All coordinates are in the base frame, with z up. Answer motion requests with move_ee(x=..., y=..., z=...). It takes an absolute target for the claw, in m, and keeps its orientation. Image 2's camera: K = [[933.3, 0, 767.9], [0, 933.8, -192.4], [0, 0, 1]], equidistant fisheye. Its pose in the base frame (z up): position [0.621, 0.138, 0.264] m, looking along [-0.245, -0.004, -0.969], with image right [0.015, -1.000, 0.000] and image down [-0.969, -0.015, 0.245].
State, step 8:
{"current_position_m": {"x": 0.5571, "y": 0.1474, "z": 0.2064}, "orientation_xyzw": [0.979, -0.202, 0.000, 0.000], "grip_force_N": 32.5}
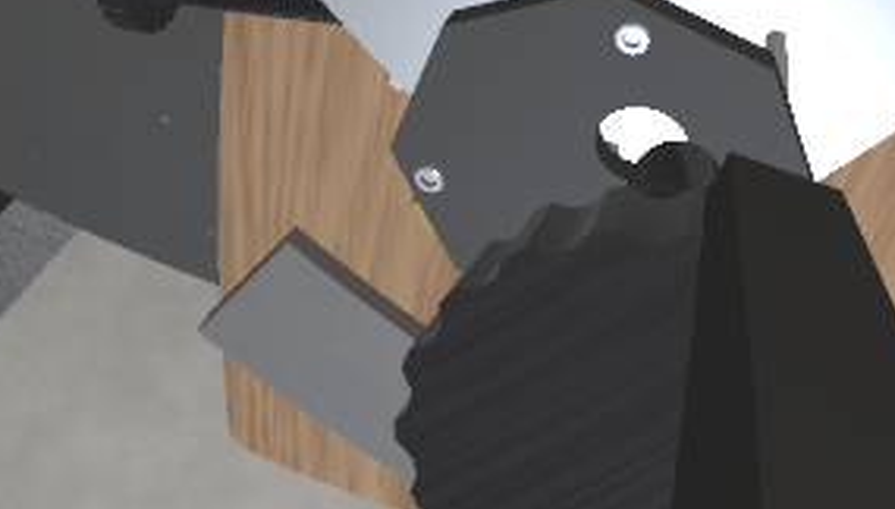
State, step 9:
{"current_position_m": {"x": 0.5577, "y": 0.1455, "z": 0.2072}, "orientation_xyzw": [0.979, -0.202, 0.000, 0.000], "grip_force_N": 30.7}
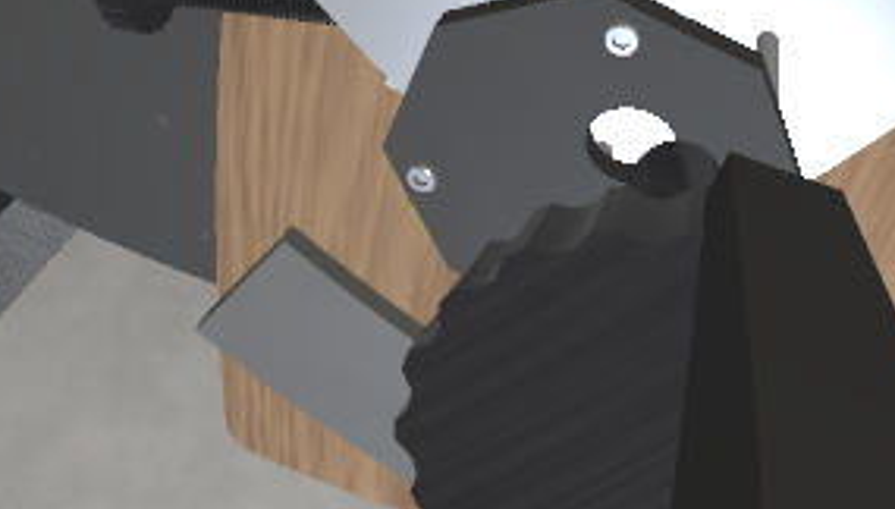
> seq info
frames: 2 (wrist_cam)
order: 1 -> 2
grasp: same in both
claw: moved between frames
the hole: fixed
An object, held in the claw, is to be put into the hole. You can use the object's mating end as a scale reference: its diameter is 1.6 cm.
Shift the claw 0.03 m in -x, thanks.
move_ee(x=0.5277, y=0.1455, z=0.2072)
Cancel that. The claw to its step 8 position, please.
move_ee(x=0.5571, y=0.1474, z=0.2064)
